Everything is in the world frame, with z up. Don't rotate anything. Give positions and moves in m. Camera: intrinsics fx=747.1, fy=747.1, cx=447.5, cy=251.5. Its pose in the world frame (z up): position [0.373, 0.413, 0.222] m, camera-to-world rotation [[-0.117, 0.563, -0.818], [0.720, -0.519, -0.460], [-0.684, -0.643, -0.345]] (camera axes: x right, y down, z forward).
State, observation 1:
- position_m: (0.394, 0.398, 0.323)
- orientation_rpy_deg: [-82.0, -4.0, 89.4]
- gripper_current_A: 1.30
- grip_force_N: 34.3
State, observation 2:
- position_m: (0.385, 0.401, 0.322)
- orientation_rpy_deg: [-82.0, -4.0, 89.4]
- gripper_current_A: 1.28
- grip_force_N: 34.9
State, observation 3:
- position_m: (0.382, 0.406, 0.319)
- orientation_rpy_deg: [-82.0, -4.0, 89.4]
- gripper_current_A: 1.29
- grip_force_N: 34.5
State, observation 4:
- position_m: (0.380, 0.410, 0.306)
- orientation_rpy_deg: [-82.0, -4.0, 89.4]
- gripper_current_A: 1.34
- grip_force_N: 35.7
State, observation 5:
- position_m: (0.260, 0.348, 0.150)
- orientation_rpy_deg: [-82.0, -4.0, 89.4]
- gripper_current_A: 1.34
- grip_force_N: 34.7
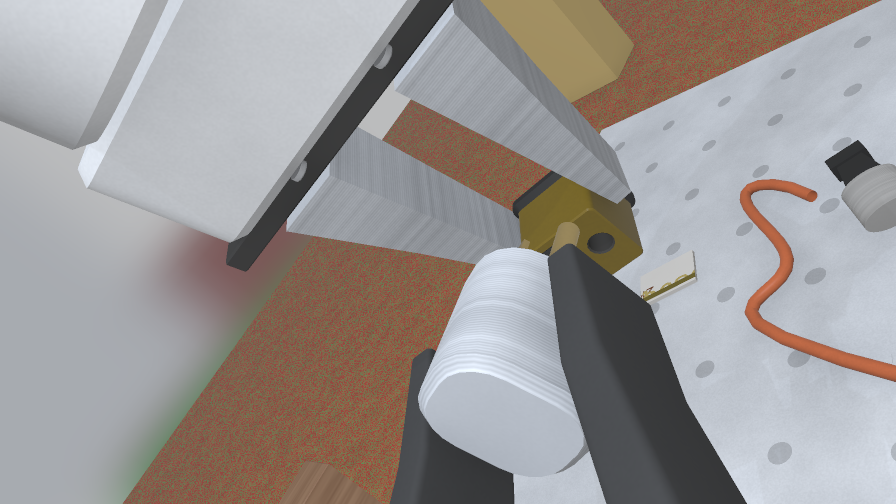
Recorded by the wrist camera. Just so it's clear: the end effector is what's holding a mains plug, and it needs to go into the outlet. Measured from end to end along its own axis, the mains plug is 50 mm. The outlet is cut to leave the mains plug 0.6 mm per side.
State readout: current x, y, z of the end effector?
(0.260, 0.348, 0.150)
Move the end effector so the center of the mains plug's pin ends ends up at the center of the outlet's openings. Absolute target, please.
(0.245, 0.345, 0.136)
